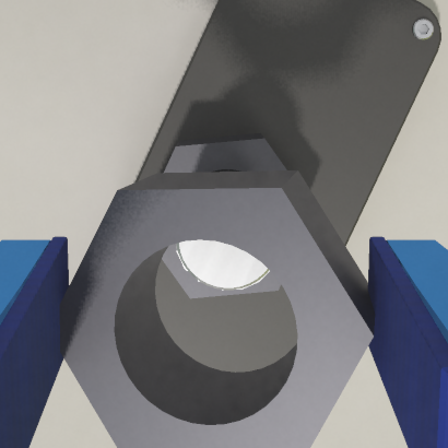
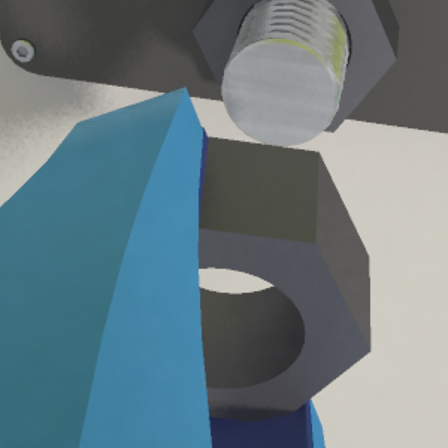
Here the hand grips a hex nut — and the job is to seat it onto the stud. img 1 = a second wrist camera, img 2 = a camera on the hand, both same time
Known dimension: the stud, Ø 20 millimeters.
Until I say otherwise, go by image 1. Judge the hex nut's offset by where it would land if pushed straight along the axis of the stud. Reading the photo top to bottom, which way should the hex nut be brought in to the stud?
Toward the bottom

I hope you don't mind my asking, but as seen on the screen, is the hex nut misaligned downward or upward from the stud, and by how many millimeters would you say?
Upward, 1 mm

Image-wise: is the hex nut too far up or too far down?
Too far up

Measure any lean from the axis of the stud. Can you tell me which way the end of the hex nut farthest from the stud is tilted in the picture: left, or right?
Left

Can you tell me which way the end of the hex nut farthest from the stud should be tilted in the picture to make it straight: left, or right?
Right
